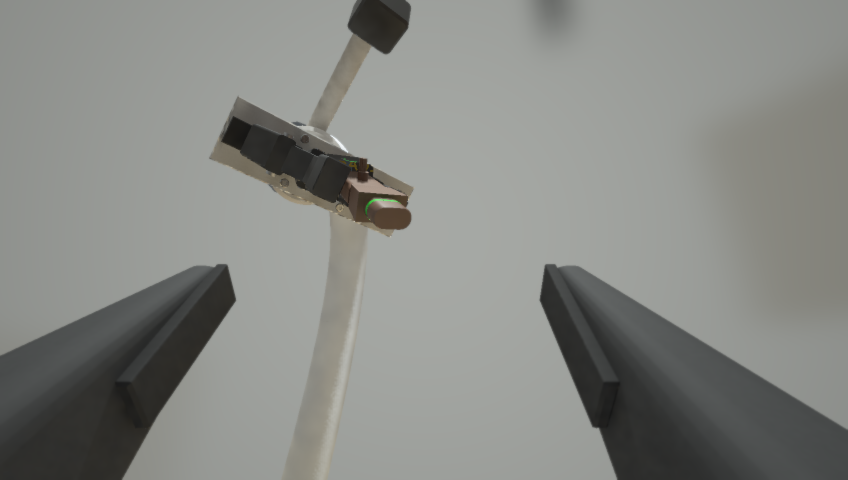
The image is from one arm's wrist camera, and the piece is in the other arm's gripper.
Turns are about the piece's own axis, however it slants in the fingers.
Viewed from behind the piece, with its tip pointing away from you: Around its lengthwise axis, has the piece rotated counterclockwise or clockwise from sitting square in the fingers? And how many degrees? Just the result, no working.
20 deg clockwise

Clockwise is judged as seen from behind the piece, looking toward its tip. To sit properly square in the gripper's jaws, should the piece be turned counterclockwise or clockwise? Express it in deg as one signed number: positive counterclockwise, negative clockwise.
20
